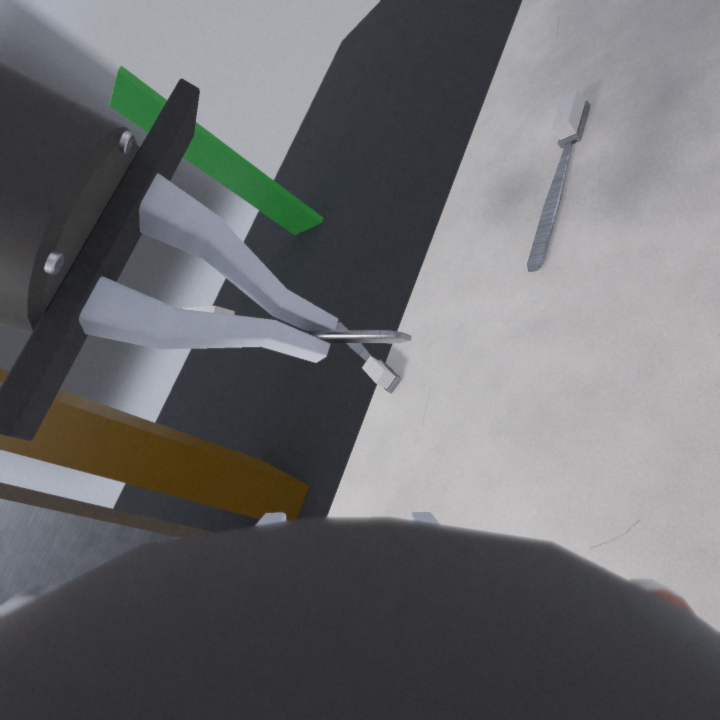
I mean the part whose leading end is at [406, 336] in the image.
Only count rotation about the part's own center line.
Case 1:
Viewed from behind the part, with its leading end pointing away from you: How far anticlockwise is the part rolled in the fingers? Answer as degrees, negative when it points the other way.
-17
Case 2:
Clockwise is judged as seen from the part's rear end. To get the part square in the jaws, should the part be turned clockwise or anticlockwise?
Anticlockwise
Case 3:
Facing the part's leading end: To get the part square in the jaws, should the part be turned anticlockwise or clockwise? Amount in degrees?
Clockwise, 17°
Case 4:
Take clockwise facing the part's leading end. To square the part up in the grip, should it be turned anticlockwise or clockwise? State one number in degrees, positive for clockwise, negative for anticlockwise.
17
